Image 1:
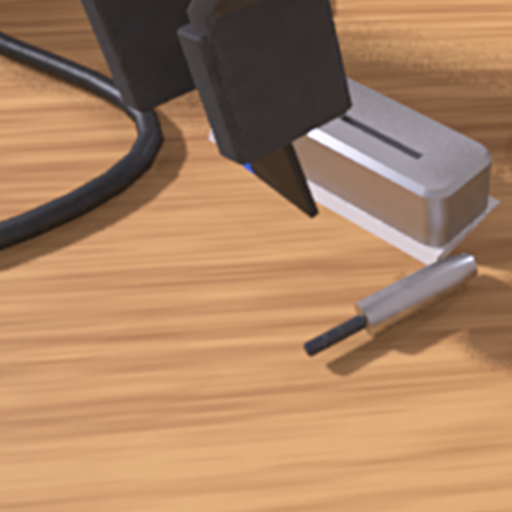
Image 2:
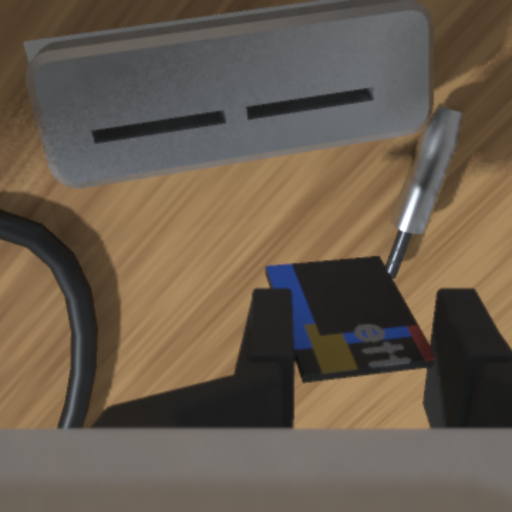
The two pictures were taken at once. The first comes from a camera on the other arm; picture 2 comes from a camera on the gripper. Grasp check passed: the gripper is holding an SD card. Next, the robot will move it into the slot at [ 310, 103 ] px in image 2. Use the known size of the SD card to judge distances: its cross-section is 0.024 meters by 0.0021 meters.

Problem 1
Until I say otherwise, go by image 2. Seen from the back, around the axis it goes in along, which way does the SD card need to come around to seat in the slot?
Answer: Counterclockwise
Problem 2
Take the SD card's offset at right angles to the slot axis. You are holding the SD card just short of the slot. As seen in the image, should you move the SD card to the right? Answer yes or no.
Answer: No
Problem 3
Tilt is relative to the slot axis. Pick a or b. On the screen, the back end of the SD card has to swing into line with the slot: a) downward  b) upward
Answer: b
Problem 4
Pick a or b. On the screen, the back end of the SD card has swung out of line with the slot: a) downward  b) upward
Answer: a
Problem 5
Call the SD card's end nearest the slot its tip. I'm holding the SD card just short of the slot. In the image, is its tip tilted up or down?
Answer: Up
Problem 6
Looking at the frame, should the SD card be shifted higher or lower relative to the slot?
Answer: Higher
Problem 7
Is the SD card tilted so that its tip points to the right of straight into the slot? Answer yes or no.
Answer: no
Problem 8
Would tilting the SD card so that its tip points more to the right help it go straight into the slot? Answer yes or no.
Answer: yes
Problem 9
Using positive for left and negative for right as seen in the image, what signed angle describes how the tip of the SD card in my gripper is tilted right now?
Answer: 1.8°
